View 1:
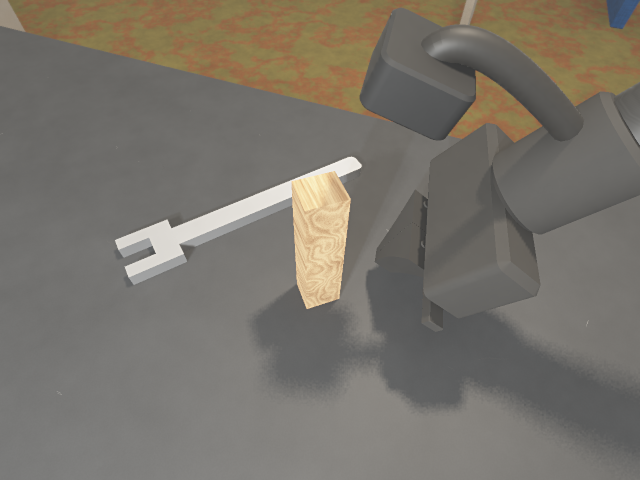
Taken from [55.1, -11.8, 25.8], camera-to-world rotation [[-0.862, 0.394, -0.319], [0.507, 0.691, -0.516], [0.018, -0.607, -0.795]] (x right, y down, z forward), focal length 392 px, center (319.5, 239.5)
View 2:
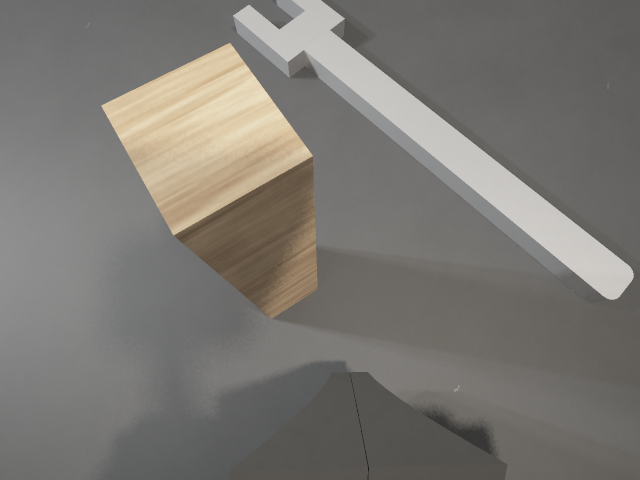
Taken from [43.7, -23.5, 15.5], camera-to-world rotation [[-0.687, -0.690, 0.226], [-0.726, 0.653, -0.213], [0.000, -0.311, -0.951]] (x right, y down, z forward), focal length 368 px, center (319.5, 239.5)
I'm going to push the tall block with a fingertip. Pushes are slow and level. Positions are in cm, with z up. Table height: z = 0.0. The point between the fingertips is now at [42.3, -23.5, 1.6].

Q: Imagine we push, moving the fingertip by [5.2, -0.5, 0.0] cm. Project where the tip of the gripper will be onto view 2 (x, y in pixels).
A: [263, 274]

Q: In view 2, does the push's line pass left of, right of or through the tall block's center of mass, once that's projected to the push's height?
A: Left of it

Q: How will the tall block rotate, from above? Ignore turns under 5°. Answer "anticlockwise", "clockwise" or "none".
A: clockwise
